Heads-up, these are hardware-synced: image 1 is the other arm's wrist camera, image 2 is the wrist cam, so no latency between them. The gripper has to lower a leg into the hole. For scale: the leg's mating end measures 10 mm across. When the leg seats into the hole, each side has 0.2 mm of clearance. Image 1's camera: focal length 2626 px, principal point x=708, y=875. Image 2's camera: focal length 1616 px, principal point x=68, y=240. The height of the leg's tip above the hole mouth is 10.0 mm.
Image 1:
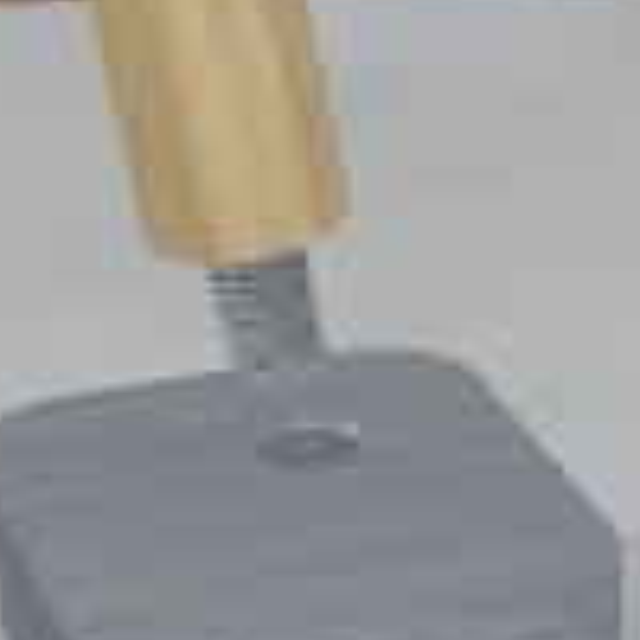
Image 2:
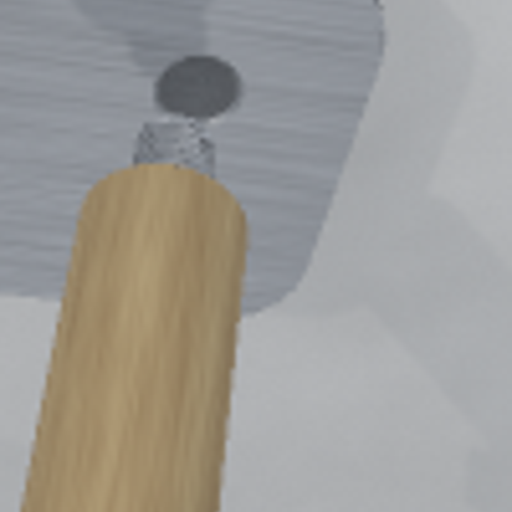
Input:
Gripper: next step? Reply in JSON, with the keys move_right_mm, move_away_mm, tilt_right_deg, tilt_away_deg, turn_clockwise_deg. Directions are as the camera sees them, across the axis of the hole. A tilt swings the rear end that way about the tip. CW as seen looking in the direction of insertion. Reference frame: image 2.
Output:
{"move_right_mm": 3.4, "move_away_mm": -0.1, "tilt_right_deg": 8, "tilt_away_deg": 1, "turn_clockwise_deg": 0}
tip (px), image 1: x=279, y=364
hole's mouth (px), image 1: x=312, y=444
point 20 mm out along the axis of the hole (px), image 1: x=299, y=262
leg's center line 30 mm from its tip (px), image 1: x=215, y=81
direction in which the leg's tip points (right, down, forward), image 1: [0.09, 0.76, 0.64]
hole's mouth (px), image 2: x=198, y=92
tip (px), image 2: x=176, y=143
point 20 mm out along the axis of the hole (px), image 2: x=208, y=192
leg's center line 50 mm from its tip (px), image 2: x=129, y=446
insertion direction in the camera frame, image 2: [0.00, -0.67, 0.74]
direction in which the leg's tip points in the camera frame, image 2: [0.14, -0.66, 0.73]
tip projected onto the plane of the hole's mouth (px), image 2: x=172, y=95
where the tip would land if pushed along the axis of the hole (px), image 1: x=285, y=453
